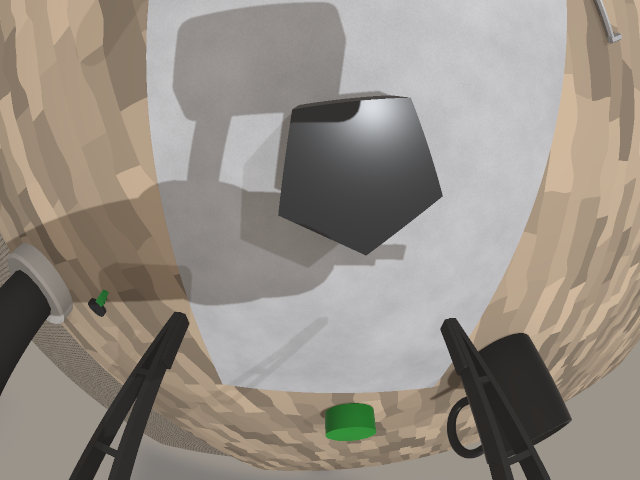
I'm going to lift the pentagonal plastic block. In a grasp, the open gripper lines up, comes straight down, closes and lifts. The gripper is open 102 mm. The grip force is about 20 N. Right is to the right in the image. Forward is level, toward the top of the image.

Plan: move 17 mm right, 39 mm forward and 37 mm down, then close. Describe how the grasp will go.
It's held firmly, and lifts cleanly.

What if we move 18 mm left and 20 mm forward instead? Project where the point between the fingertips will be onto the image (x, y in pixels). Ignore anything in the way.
[259, 287]

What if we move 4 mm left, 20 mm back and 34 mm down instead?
[308, 301]

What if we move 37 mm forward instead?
[313, 242]

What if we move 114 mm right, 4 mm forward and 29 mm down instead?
[523, 264]
